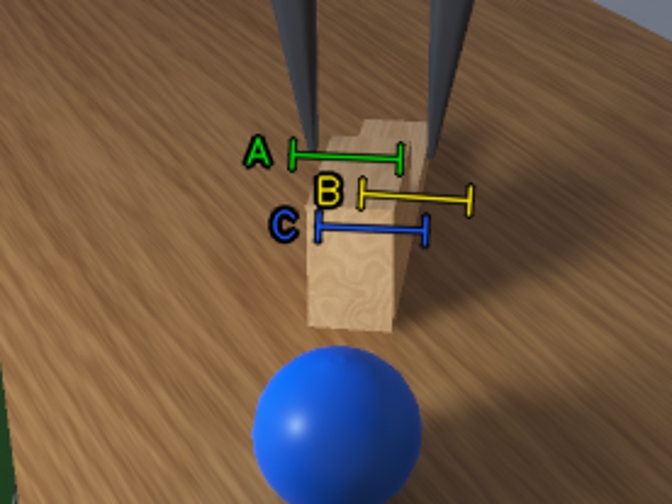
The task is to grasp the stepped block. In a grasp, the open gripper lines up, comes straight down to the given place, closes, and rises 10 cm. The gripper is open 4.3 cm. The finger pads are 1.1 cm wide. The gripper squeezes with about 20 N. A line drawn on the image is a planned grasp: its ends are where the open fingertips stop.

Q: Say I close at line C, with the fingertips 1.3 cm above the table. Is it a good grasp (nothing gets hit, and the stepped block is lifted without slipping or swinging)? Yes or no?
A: Yes
